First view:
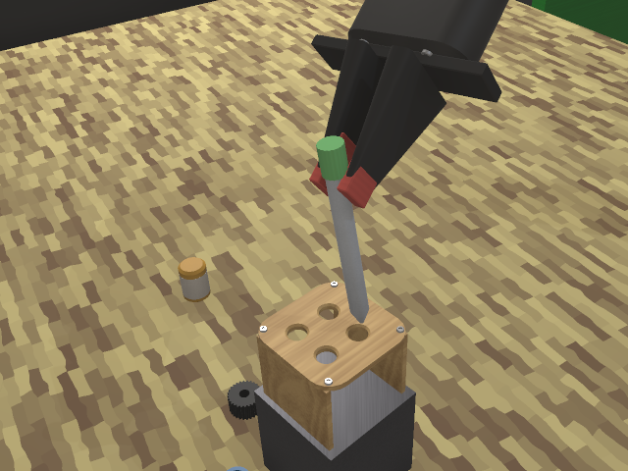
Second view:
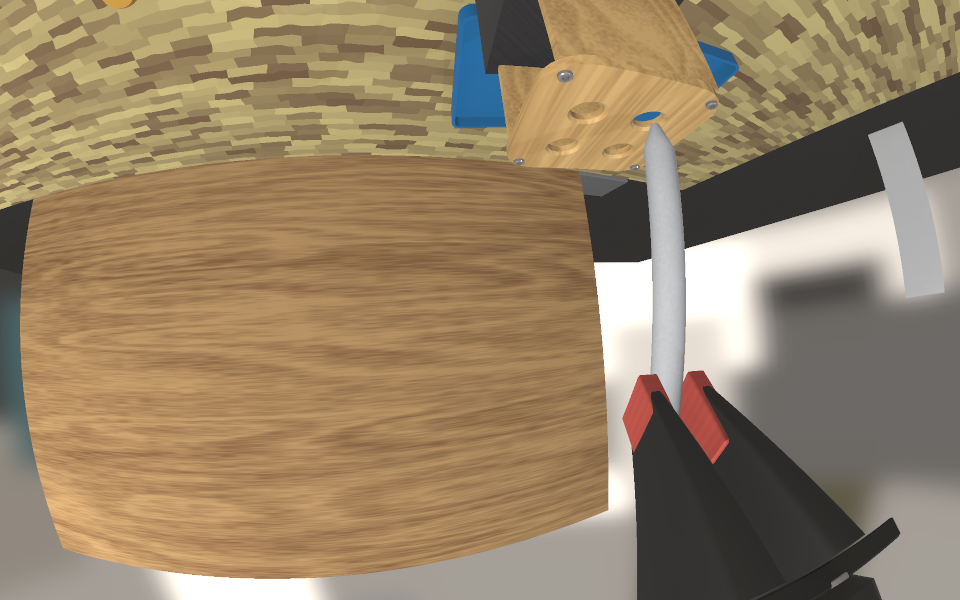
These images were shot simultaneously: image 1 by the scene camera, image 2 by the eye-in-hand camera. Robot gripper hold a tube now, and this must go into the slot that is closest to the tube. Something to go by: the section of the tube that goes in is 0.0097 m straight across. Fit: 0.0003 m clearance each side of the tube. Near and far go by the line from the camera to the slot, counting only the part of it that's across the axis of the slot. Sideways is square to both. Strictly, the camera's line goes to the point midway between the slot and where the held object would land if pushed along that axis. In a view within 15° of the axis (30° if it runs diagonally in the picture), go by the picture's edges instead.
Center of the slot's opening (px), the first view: (357, 332)
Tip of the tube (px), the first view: (361, 321)
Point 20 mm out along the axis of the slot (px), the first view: (357, 303)
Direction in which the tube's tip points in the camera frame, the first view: [0.17, 0.78, 0.60]
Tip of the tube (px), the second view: (654, 124)
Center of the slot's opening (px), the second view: (649, 121)
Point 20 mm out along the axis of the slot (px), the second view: (664, 178)
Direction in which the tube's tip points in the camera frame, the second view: [0.00, -1.00, 0.00]
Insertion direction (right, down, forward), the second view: [-0.09, -0.99, 0.09]
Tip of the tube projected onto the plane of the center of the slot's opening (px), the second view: (651, 114)
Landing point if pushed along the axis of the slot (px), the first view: (361, 326)

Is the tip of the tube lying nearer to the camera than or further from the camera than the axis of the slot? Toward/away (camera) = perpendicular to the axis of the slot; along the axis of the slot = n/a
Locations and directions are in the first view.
Further

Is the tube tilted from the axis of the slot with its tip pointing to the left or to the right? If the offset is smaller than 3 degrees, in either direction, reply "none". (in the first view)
Right

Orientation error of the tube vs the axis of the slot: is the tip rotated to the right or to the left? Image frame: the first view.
Right

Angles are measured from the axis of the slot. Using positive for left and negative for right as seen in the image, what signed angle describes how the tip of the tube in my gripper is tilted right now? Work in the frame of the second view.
-7°

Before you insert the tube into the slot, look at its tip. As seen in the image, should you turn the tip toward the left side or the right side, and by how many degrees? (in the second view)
The left side, 7 degrees

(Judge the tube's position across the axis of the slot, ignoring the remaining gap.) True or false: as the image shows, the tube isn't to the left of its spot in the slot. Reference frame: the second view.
True

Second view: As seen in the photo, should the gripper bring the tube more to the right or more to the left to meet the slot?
It should bring it more to the left.
